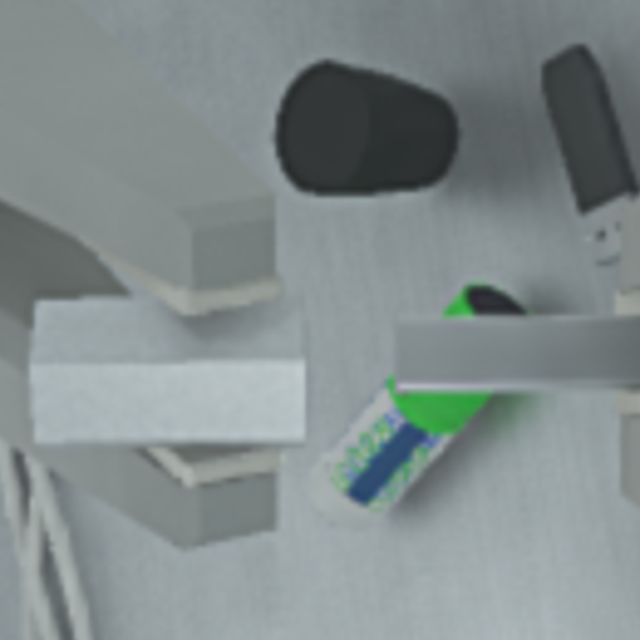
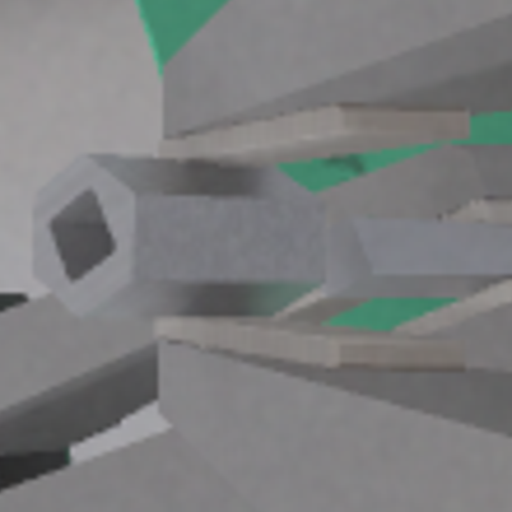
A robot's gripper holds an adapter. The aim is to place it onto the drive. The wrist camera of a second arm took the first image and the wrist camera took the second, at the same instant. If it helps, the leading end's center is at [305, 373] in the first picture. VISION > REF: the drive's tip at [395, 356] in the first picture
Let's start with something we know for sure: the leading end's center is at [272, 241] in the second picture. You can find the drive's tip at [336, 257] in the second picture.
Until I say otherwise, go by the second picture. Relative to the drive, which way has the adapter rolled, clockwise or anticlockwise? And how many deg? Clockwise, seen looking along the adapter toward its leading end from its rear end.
anticlockwise, 3 deg

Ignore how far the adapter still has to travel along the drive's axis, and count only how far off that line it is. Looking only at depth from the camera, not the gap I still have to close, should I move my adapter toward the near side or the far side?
Toward the near side.
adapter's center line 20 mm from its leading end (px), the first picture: [88, 375]
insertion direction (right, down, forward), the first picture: [0.99, -0.01, -0.11]
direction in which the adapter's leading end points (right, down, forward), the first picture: [0.99, -0.01, -0.11]
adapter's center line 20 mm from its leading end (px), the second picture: [118, 236]
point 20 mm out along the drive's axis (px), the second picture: [189, 253]
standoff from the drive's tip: 8.2 mm
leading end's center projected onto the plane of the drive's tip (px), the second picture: [329, 243]
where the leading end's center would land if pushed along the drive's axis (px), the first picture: [396, 373]
